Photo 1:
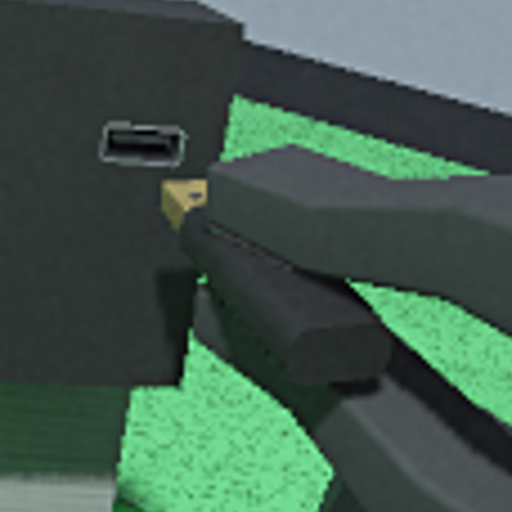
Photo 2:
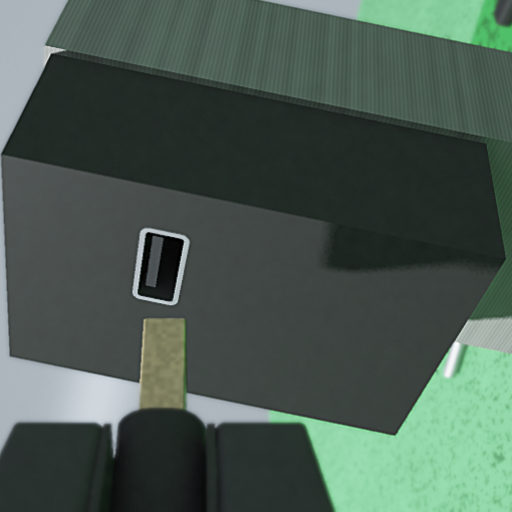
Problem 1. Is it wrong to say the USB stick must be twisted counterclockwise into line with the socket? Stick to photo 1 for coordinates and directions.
Yes
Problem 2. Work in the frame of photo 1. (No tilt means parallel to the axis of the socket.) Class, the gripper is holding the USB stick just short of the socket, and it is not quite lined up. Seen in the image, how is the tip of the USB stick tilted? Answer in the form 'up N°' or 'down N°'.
up 8°
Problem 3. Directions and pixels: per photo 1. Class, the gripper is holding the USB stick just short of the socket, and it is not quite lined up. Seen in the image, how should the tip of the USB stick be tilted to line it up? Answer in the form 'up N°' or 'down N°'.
down 8°
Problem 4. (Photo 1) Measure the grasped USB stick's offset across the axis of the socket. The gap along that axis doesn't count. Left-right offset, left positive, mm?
-3.2 mm
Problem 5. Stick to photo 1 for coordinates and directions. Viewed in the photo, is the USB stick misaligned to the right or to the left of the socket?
Right
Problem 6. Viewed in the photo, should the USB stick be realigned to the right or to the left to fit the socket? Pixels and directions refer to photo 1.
Left
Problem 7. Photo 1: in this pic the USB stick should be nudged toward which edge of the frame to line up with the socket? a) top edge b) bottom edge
a
